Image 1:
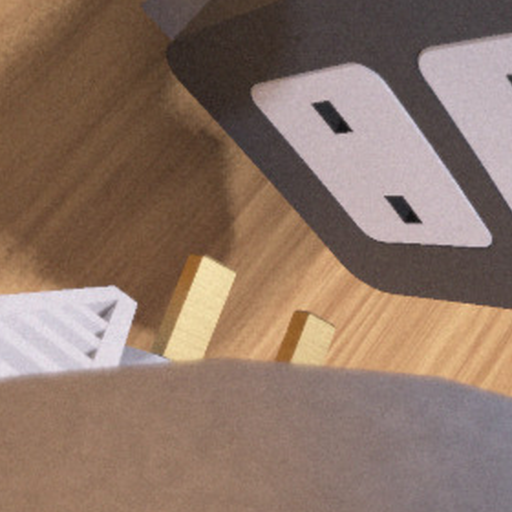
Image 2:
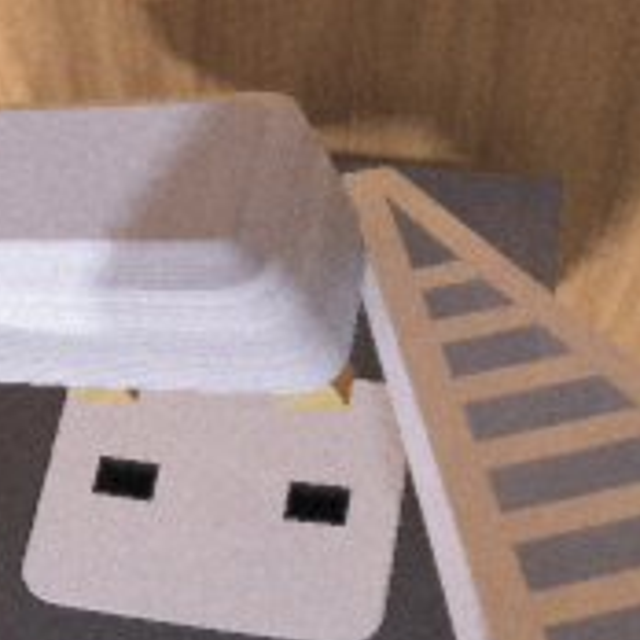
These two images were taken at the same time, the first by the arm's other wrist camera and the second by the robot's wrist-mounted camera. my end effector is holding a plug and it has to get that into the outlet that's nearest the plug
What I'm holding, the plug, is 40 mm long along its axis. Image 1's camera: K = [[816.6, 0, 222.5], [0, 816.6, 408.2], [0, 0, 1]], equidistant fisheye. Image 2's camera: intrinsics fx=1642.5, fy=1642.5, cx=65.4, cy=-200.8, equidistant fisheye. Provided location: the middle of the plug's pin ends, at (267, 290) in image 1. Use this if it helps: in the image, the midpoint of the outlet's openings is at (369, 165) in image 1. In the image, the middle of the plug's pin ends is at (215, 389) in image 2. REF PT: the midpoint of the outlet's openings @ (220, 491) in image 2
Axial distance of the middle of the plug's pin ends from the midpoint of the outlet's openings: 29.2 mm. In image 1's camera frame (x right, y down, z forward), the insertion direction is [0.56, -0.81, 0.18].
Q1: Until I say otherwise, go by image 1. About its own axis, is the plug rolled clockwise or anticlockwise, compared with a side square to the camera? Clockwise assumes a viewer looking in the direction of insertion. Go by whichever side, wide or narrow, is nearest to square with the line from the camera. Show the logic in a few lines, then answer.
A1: Across its leading end, its midline runs from (197, 252) to (329, 324)
Square to the camera, that would run from (182, 257) to (352, 324)
So it's rolled about 36° clockwise
So: clockwise
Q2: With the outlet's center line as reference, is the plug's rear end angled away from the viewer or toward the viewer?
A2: away
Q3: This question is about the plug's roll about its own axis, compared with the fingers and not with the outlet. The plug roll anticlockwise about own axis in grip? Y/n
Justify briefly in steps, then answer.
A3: Across its leading end, its midline runs from (197, 252) to (329, 324)
Square in the fingers, that would run from (185, 253) to (345, 325)
So it's rolled about 20° clockwise
So: no
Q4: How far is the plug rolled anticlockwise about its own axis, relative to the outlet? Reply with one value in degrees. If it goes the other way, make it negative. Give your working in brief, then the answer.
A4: Across its leading end, its midline runs from (197, 252) to (329, 324)
Matched to the outlet, that would run from (196, 252) to (330, 324)
So it's rolled about 2° clockwise
So: -2
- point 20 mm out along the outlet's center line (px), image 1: (306, 252)
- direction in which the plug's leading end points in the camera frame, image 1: [0.37, -0.93, 0.02]
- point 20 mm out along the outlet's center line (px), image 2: (206, 424)
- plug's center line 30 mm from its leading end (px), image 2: (89, 236)
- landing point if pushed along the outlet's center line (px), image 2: (236, 492)
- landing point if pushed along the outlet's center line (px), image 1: (363, 157)
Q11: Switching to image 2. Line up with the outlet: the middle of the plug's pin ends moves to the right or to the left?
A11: left
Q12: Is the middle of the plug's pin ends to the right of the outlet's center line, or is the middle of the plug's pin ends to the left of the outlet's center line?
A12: right
